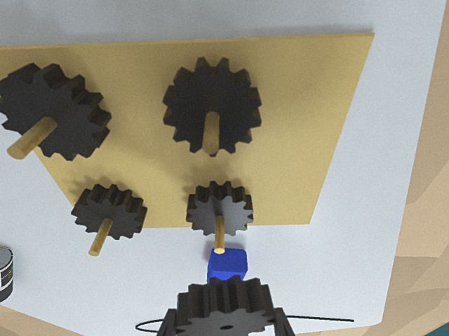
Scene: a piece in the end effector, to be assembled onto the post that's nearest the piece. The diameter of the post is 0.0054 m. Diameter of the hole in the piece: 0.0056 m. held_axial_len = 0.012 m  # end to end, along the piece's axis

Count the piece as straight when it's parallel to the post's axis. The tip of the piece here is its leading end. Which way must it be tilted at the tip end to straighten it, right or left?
right
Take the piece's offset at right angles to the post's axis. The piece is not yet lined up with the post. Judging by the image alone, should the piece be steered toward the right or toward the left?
Toward the left
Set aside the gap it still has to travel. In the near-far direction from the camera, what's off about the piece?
It's too near the camera.
